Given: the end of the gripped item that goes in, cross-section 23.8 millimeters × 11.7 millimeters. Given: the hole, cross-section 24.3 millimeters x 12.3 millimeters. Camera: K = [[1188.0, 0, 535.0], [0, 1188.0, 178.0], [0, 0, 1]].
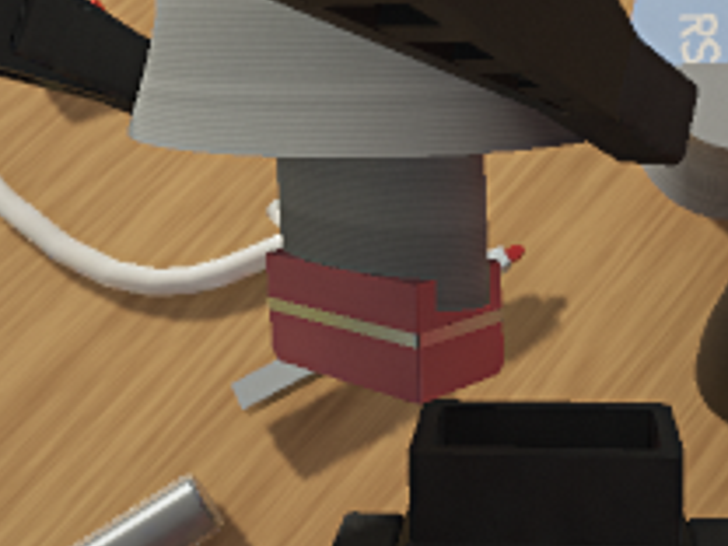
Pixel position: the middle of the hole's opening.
(546, 426)

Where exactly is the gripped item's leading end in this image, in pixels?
(385, 366)

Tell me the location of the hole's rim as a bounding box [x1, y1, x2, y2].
[430, 406, 662, 449]

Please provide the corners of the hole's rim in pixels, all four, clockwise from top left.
(441, 406), (653, 409), (662, 449), (430, 445)

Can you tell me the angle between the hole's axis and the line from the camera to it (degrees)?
70 deg

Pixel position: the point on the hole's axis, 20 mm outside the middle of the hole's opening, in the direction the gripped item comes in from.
(549, 248)

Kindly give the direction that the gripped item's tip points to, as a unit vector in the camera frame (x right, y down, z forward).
[0.03, 0.99, 0.16]

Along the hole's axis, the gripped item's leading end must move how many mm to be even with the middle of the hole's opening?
8.4 mm

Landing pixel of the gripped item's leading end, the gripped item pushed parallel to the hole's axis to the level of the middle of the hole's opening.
(386, 444)

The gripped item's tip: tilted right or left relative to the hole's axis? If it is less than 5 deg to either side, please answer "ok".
ok

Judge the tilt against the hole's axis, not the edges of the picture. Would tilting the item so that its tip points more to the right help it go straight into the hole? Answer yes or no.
no

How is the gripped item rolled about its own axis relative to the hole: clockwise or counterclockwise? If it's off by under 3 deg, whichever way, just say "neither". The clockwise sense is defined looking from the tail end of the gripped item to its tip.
clockwise

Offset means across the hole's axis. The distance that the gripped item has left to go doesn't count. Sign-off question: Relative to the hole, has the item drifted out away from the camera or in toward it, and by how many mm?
In toward the camera, 4.8 mm

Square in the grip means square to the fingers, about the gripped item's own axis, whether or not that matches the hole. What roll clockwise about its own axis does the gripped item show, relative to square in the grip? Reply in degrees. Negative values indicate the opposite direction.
5

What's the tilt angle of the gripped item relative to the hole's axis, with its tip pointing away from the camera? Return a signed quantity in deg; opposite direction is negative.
1

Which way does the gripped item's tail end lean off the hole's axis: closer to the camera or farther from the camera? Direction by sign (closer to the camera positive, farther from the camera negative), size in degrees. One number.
1

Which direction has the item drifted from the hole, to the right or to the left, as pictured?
It has drifted to the left.

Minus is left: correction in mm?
17.3 mm
